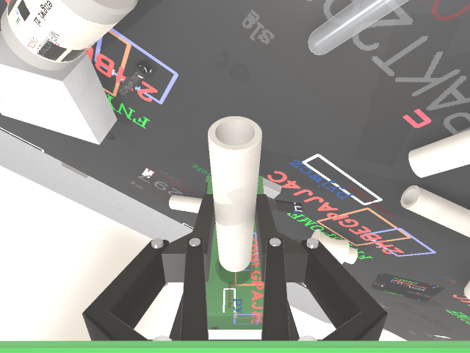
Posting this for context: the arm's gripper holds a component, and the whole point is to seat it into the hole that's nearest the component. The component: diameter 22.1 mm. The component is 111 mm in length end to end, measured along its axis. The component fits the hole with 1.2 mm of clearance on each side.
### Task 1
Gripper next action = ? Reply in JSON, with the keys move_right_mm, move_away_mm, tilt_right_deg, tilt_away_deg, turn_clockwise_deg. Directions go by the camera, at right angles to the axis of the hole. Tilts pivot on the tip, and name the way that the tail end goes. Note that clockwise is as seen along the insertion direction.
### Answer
{"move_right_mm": 0.0, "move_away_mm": -0.2, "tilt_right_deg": 0, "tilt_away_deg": 0, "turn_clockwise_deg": 0}

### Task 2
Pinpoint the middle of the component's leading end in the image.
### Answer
(234,256)

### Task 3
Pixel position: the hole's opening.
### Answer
(234,265)

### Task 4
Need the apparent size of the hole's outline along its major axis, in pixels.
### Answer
34 px

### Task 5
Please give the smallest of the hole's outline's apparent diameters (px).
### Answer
32 px

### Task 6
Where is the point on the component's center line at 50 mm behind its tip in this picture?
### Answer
(234,215)

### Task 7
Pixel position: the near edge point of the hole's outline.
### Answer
(234,282)

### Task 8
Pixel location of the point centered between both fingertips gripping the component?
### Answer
(234,206)

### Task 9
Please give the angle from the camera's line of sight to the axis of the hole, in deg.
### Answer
24.2 degrees

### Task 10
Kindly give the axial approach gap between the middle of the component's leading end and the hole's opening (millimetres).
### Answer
14.4 mm

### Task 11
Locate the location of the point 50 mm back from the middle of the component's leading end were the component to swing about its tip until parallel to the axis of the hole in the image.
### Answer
(235,215)

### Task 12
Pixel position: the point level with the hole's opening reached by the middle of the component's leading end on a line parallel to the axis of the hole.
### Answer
(234,265)
